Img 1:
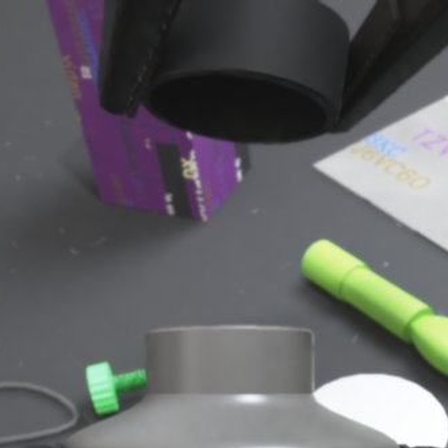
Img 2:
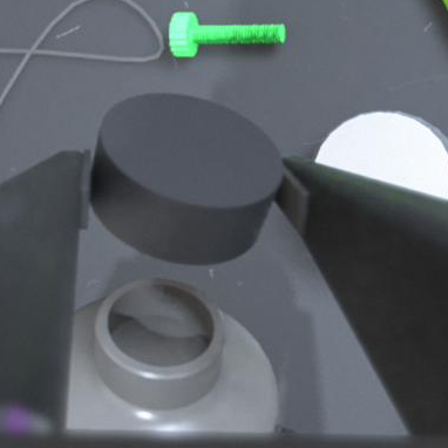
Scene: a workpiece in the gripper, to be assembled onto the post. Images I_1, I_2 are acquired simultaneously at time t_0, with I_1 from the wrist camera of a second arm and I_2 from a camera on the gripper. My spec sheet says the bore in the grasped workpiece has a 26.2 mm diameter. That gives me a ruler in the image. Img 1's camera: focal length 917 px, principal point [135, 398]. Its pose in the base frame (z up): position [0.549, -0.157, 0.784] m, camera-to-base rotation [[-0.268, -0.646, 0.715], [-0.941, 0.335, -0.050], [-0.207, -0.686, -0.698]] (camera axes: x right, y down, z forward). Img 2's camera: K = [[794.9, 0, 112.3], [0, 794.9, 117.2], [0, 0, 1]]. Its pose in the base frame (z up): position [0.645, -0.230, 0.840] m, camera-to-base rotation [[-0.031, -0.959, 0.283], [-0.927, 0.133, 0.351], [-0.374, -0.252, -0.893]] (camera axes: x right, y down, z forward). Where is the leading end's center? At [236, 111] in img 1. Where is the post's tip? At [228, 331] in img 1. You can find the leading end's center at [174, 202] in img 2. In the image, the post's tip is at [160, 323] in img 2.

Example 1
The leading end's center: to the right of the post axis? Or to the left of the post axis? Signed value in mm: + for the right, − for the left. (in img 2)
0.4
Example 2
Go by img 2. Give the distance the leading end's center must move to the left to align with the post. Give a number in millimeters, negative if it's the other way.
0.4
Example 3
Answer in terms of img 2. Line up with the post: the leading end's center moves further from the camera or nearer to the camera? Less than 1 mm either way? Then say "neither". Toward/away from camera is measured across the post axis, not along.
further
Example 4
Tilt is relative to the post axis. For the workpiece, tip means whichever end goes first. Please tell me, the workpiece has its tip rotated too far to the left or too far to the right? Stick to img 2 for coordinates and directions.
Too far to the left.
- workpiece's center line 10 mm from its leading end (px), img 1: [246, 44]
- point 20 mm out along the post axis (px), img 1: [229, 198]
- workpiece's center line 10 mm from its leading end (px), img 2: [189, 154]
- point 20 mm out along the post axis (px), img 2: [168, 245]
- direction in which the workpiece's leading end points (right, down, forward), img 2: [-0.19, 0.81, 0.55]
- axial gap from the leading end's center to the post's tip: 32.2 mm
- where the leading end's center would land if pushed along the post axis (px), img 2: [161, 334]
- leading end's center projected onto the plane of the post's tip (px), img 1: [236, 330]
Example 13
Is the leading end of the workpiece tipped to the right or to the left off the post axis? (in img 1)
left
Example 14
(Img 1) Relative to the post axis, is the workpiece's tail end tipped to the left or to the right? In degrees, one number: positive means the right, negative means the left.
8
